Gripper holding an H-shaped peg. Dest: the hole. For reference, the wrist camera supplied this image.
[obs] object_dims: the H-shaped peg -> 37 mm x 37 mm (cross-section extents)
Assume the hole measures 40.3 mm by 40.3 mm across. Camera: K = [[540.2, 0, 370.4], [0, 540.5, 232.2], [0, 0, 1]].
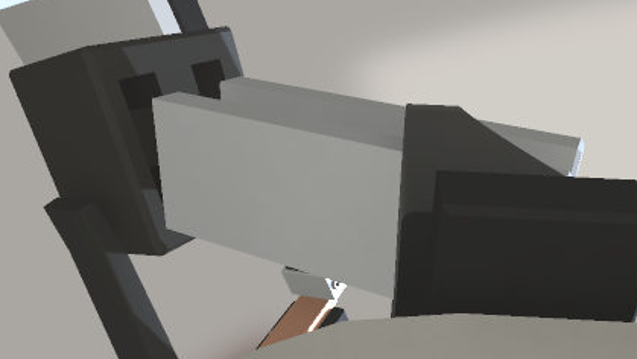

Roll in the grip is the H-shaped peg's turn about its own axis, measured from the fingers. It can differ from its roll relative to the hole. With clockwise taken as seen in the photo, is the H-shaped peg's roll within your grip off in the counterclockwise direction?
No
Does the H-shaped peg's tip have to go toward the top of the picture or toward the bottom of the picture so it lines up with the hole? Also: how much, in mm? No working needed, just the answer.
5.6 mm up
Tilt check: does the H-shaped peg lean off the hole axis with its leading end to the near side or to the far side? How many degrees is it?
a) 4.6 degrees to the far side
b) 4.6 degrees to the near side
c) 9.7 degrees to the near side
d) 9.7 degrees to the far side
c
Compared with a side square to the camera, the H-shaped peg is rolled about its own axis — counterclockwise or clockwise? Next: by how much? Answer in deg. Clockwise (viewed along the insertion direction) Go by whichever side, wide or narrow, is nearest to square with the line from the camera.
24.2 degrees counterclockwise
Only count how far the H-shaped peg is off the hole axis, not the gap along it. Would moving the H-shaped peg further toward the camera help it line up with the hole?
No
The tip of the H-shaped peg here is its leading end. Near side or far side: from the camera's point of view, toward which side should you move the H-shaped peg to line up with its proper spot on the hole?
Far side
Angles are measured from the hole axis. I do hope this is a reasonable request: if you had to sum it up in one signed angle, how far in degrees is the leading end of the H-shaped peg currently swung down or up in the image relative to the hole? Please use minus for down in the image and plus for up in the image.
+16.0°
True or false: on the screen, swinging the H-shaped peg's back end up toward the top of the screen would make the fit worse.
False
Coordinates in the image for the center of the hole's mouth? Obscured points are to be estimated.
[193, 130]
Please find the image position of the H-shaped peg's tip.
[201, 148]
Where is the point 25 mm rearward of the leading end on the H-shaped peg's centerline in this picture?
[272, 165]
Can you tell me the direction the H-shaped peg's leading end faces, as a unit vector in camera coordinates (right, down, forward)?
[-0.91, -0.25, 0.33]
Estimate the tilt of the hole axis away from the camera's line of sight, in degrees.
39.2
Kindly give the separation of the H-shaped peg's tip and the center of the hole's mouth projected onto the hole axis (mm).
15.2
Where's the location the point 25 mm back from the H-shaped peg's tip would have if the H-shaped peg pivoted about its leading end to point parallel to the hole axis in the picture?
[262, 142]
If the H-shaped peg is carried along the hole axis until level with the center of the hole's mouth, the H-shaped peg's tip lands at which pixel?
[169, 151]
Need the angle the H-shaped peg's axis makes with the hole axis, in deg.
18.6
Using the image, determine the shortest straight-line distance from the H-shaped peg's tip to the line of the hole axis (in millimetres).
11.9
